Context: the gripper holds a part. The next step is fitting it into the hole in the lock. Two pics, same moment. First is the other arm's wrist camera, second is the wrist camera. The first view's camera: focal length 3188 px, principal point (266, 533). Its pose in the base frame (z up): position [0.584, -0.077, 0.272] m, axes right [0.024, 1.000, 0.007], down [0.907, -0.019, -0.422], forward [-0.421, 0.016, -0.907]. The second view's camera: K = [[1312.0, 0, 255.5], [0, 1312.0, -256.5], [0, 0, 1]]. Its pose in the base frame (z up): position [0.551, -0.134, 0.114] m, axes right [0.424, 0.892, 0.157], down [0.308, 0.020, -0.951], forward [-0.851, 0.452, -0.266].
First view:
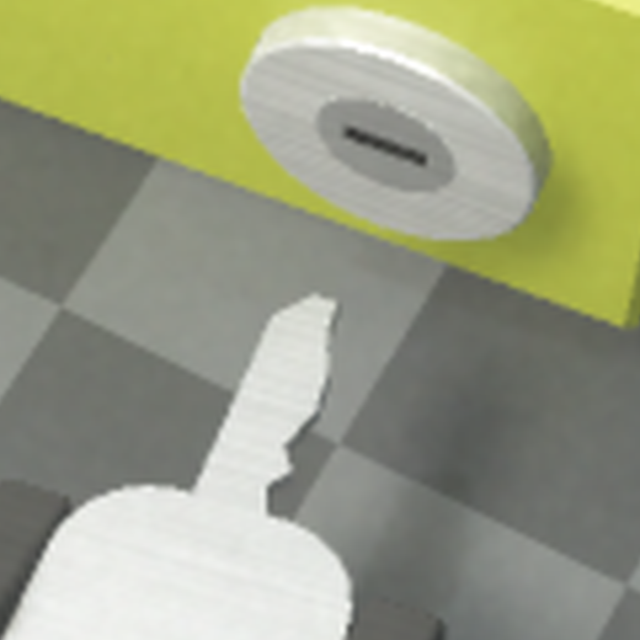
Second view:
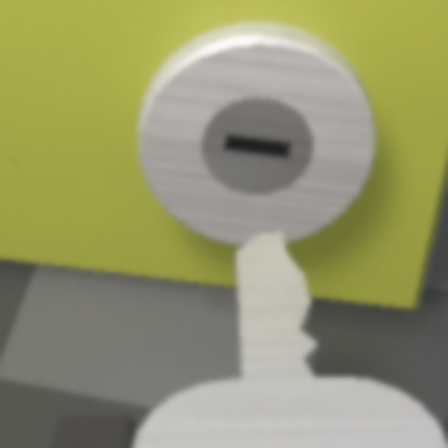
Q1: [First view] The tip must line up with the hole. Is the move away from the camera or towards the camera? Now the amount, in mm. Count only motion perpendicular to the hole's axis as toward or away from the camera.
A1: 0.3 mm towards
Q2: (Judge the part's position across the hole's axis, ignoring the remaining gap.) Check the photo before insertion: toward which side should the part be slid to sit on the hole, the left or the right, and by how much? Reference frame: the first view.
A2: The left, 1.3 mm
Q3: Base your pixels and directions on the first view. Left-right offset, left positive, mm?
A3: -1.3 mm
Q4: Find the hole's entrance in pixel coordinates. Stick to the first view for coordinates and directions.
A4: (385, 145)
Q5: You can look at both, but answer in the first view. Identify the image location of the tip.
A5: (326, 304)
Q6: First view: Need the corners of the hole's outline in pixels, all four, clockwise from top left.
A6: (345, 124), (427, 154), (425, 167), (344, 137)
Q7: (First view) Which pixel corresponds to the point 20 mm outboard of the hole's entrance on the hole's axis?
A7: (300, 323)
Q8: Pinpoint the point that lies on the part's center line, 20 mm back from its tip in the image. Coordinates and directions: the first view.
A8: (242, 493)
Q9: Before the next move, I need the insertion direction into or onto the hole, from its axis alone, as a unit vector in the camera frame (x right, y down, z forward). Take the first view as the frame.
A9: [0.39, -0.83, 0.39]
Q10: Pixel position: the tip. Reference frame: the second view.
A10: (271, 240)
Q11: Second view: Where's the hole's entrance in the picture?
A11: (257, 146)
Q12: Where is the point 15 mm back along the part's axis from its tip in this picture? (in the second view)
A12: (279, 337)
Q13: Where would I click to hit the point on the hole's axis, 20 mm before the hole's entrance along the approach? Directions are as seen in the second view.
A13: (261, 252)
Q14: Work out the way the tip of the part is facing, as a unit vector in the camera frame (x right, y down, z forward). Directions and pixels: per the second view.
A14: [-0.04, -0.28, 0.96]
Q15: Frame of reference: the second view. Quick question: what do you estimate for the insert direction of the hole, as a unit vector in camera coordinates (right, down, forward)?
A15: [-0.02, -0.27, 0.96]
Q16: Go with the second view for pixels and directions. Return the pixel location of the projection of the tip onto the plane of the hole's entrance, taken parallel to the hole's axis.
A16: (266, 151)
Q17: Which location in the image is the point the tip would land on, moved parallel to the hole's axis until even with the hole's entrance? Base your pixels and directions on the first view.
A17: (397, 153)
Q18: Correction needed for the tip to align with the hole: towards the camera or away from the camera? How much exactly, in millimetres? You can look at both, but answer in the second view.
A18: 0.8 mm towards
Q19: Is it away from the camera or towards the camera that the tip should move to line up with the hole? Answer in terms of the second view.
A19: towards
